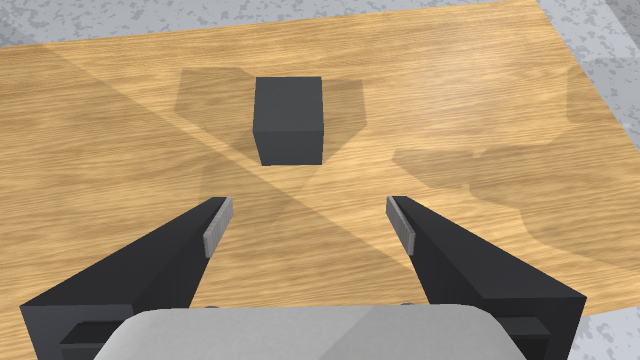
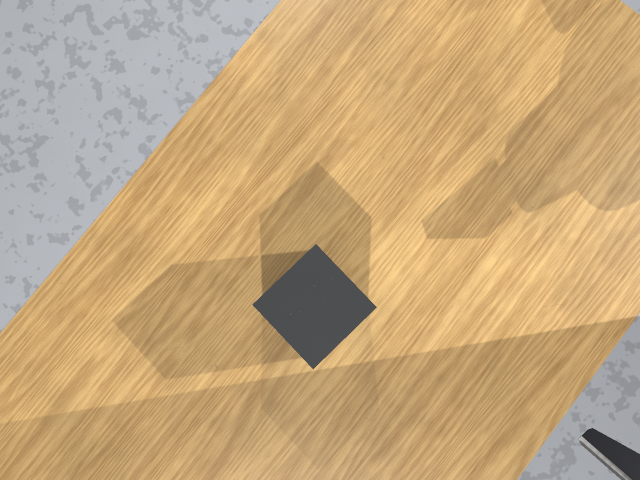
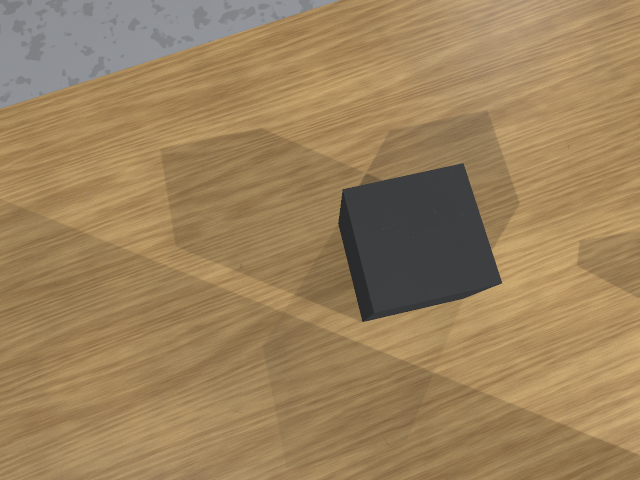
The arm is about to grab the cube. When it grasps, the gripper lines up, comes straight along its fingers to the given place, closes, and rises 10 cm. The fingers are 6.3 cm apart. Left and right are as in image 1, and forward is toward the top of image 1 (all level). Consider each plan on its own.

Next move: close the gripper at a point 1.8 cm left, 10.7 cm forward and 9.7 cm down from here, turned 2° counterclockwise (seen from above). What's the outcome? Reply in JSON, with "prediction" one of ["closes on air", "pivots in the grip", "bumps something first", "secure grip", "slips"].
{"prediction": "secure grip"}

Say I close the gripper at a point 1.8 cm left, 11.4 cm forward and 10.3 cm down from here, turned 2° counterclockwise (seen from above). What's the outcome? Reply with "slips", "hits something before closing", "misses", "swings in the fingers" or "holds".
holds

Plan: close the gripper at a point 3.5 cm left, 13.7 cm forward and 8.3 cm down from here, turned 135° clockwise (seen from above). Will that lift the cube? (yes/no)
no

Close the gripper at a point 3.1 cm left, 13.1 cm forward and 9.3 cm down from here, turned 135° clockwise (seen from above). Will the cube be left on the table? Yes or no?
Yes

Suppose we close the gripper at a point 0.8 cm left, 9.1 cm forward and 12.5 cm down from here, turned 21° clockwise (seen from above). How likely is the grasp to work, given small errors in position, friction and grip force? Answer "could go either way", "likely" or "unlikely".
unlikely

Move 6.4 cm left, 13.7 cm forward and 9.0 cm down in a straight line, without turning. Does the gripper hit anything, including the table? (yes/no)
yes
